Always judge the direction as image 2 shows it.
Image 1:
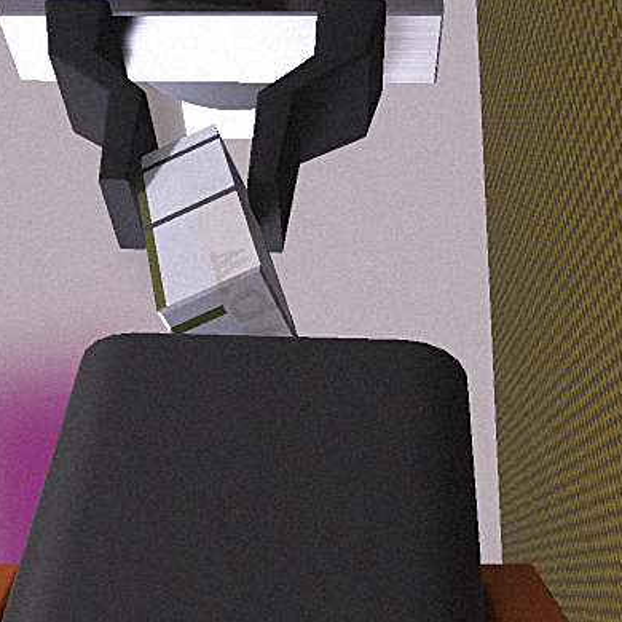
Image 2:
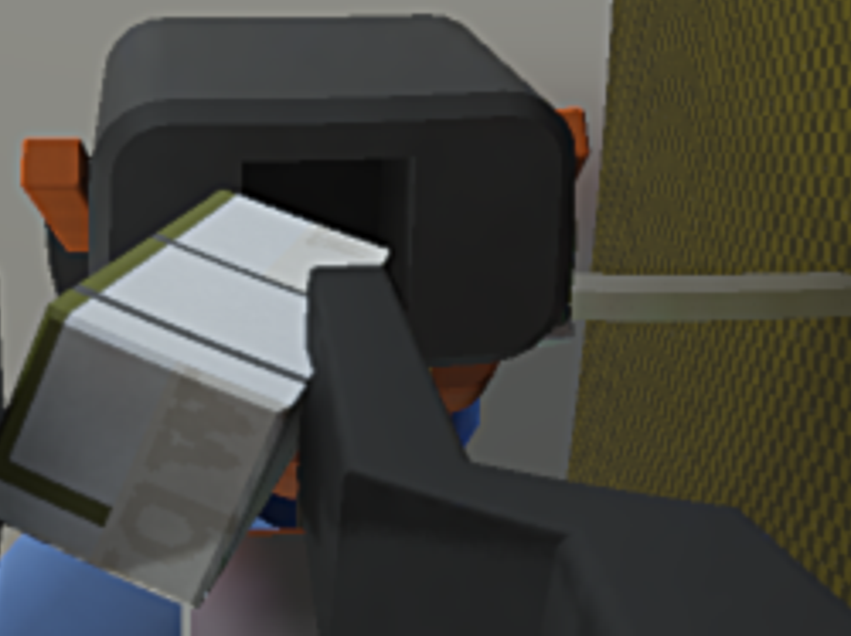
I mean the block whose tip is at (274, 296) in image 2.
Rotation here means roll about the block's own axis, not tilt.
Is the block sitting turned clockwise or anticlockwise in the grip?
clockwise
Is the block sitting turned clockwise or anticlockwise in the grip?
clockwise
